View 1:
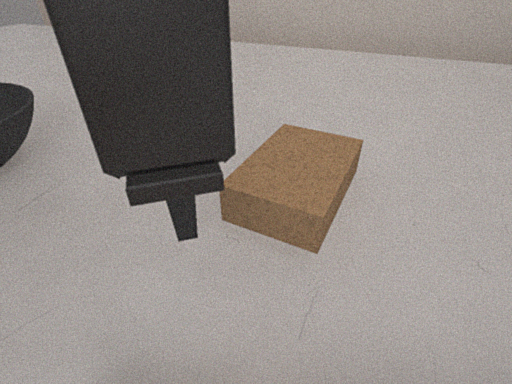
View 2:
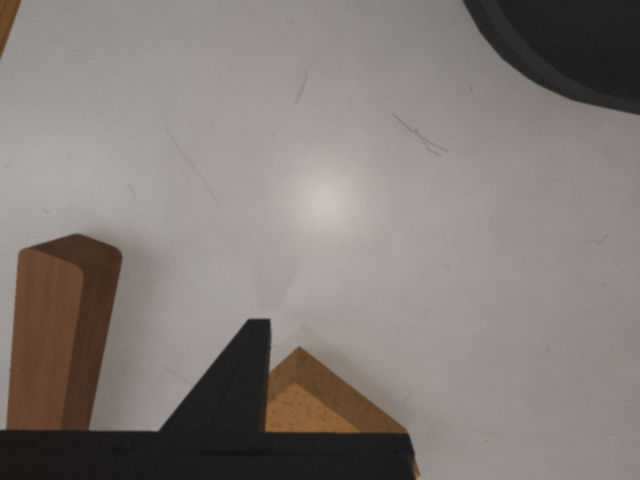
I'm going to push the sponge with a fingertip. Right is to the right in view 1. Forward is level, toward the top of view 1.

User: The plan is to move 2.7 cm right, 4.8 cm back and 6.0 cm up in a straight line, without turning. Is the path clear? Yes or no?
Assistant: Yes
